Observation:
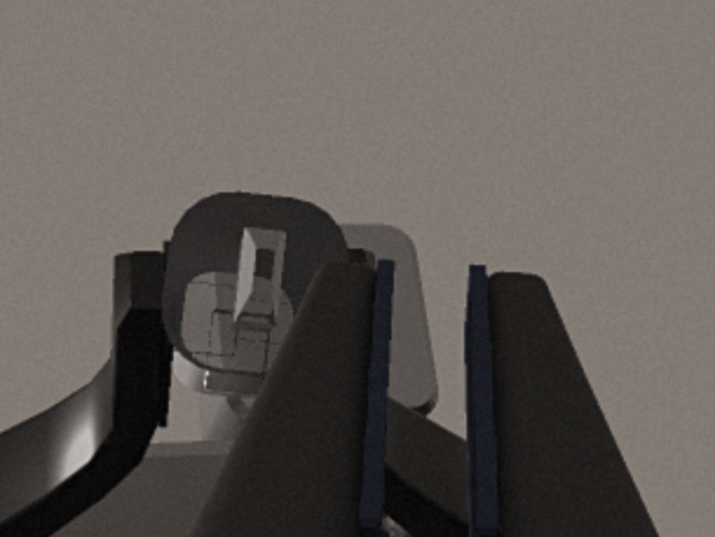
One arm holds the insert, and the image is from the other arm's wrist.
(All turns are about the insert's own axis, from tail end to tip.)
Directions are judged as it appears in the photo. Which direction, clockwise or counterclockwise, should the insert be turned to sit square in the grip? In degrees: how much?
Counterclockwise, 8°
